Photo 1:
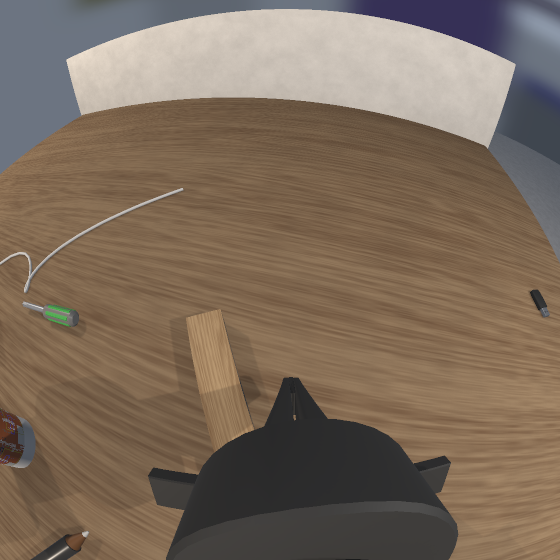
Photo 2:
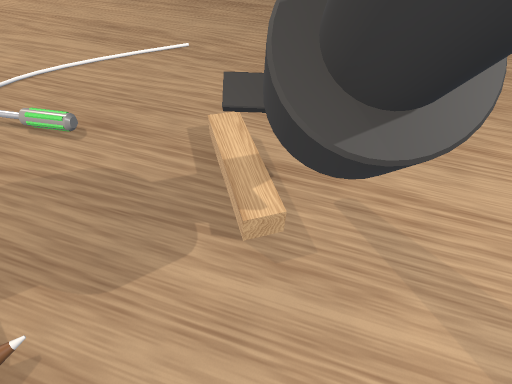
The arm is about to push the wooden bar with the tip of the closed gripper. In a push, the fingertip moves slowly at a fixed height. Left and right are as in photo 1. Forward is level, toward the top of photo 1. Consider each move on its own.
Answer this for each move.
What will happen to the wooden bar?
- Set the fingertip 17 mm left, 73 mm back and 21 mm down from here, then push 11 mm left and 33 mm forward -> It slides along with almost no turn.
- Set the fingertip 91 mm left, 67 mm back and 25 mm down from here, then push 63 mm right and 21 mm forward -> It slides, and turns counterclockwise by about 15° (seen from above).
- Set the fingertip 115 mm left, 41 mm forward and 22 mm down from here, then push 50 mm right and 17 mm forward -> It slides, and turns clockwise by about 15° (seen from above).
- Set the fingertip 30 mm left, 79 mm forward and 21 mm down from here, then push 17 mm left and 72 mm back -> It slides, and turns counterclockwise by about 5° (seen from above).
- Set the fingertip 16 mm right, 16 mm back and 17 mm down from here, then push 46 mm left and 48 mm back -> It slides, and turns clockwise by about 15° (seen from above).
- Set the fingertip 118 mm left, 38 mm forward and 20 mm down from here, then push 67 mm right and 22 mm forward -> It slides, and turns clockwise by about 25° (seen from above).
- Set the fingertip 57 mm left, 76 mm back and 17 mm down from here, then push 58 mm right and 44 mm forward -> It slides, and turns counterclockwise by about 35° (seen from above).
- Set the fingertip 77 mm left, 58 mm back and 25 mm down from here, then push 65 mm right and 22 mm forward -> It slides, and turns counterclockwise by about 30° (seen from above).
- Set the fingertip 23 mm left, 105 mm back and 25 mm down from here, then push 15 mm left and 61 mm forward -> It slides along with almost no turn.
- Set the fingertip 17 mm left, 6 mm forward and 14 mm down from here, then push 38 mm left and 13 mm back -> It slides, and turns clockwise by about 25° (seen from above).
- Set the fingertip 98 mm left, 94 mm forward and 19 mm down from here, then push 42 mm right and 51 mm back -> It slides, and turns clockwise by about 10° (seen from above).
